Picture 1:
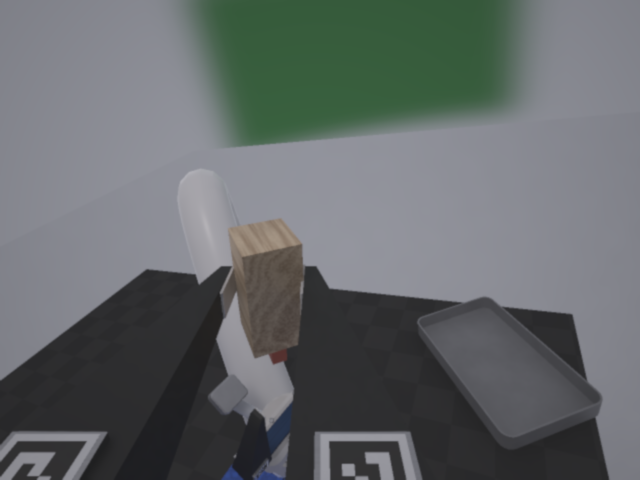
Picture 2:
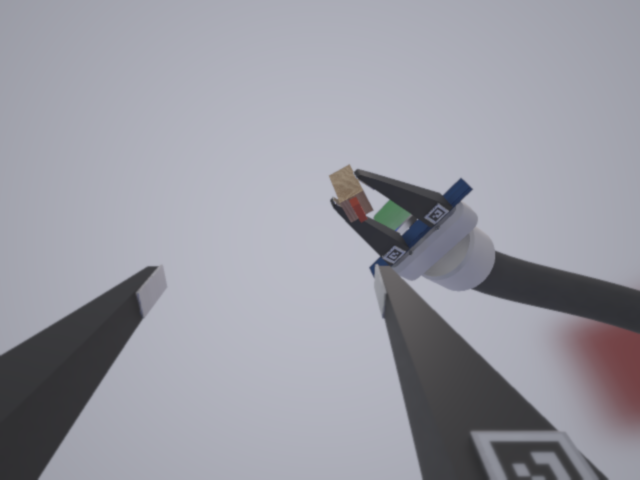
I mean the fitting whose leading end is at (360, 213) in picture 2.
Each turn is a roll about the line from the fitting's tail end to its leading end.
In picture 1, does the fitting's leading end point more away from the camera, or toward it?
Away

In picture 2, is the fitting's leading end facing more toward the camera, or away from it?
Toward

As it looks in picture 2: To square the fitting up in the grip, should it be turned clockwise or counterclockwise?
Counterclockwise

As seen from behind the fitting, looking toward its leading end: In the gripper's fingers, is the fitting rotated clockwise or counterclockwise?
Counterclockwise

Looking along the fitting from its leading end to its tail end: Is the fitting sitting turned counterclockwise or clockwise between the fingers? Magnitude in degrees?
Clockwise, 24 degrees
